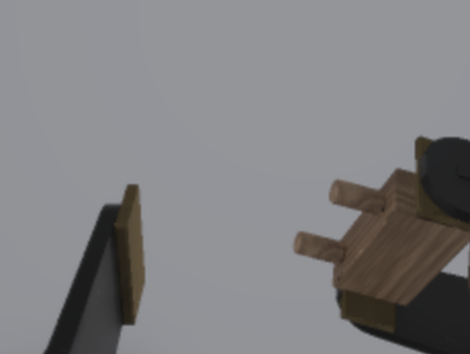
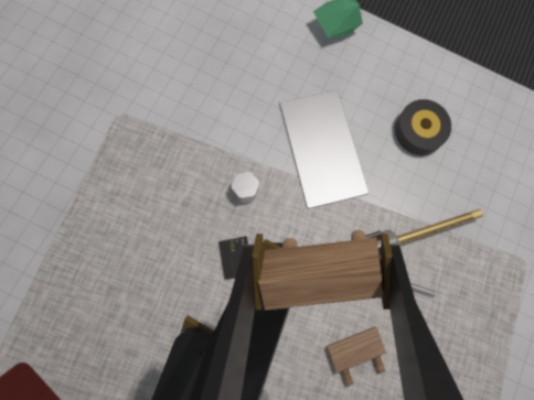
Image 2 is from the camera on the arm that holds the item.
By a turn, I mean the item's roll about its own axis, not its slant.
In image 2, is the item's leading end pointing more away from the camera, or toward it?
away
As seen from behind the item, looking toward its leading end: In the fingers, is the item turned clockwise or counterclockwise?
counterclockwise
